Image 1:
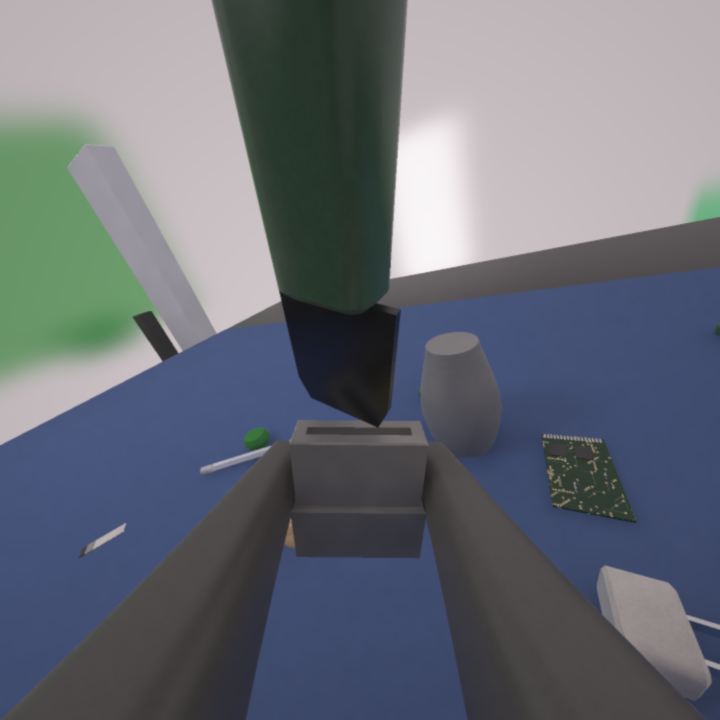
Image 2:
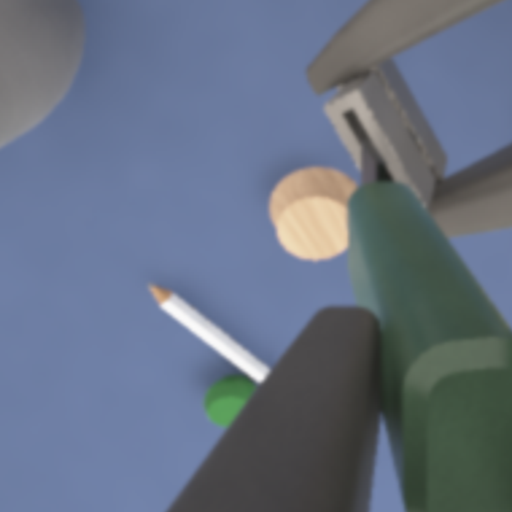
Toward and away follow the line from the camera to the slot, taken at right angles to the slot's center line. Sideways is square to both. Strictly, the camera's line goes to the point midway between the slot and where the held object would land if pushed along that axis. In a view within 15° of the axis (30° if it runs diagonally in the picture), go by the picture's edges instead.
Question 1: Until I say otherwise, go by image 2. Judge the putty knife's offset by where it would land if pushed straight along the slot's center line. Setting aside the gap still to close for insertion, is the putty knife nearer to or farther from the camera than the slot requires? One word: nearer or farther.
farther
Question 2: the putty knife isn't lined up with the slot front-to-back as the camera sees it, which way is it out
back, away from the camera
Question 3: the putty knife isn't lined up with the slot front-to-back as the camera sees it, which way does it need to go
forward, toward the camera
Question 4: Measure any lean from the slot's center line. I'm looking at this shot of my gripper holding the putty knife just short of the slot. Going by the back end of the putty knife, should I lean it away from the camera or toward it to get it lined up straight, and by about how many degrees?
Away from the camera, 14°
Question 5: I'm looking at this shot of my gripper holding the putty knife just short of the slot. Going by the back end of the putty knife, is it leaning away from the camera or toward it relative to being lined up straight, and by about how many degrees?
Toward the camera, 14°
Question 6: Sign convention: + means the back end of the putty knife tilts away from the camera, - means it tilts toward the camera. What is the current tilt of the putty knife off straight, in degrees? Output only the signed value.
-14
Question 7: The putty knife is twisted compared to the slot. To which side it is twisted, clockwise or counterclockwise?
Clockwise
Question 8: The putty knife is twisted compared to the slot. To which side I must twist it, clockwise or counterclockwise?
Counterclockwise
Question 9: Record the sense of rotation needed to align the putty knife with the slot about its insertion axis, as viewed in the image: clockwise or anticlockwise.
anticlockwise
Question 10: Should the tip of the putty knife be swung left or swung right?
It should be swung right.
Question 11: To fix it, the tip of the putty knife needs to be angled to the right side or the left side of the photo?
It needs to be angled to the right side.
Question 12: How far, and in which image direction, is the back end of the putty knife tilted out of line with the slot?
11° to the right
